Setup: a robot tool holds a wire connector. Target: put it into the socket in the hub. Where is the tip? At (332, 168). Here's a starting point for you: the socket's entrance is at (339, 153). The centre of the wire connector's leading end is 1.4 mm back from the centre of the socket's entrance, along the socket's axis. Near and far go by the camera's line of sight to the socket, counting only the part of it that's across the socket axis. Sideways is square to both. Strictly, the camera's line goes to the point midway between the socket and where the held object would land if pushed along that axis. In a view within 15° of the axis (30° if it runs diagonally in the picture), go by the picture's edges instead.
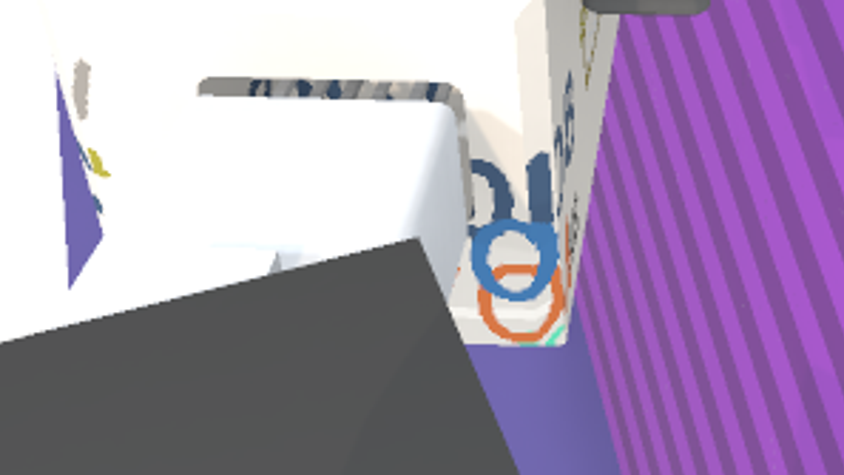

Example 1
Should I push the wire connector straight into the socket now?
Yes. It's lined up and straight, so guide it straight in.
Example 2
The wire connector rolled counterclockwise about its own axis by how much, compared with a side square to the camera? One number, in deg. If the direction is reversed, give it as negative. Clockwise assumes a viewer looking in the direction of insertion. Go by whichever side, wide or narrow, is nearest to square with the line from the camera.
25.2
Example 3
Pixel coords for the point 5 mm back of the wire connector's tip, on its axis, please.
(306, 227)
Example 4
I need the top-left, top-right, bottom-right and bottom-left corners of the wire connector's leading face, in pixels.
(186, 92), (455, 99), (470, 240), (218, 233)
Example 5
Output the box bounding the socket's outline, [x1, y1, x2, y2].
[193, 76, 476, 226]
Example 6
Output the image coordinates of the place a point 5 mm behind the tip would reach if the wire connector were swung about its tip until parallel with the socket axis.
(307, 227)
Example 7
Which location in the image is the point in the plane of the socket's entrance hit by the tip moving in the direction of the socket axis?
(339, 153)
